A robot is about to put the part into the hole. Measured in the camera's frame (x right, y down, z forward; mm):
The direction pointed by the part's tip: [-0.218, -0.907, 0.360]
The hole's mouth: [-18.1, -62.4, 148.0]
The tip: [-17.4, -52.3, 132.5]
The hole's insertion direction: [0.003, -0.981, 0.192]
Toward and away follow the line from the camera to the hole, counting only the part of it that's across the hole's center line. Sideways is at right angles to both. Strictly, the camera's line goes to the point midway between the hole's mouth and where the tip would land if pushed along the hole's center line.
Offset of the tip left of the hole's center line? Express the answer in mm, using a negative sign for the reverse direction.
1
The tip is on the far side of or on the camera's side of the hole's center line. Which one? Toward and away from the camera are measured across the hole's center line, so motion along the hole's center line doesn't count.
camera's side
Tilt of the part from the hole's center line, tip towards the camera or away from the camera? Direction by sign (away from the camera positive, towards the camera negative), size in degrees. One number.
12
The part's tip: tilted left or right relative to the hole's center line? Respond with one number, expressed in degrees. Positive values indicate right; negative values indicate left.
-11
